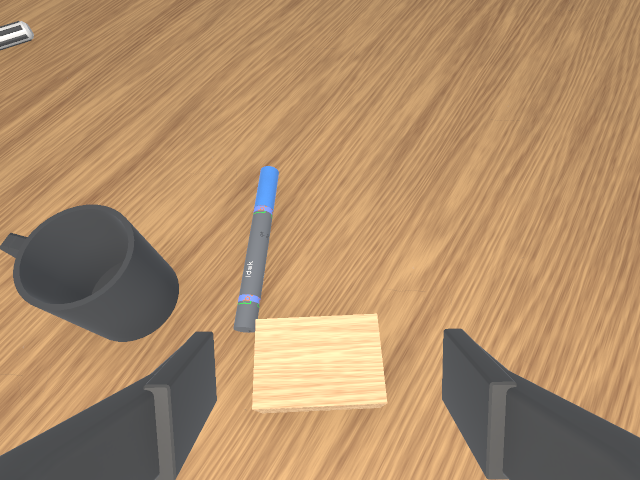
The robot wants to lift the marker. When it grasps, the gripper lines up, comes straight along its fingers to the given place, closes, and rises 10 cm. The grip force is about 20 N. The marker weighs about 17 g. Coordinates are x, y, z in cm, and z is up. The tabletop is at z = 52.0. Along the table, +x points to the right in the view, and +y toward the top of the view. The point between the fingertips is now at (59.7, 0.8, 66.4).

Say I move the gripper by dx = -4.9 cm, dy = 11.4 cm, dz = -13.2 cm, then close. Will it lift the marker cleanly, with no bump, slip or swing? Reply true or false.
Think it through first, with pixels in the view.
Open fingertips: (217, 243) and (311, 242)
Their height above the table: 1.2 cm
Way in: clear.
The fingers overlap it by 1.3 cm from their tips.
Width at the pads: 1.6 cm
Once gripped, the pads press on it head-on.
Weight: about 17 g
Center of mass: (258, 241)
The pads can hold that.
Answer: true

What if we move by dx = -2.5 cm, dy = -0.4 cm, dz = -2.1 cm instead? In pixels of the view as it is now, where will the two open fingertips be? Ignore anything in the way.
(161, 388) and (359, 386)

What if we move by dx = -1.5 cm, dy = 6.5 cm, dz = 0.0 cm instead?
(200, 201) and (380, 198)
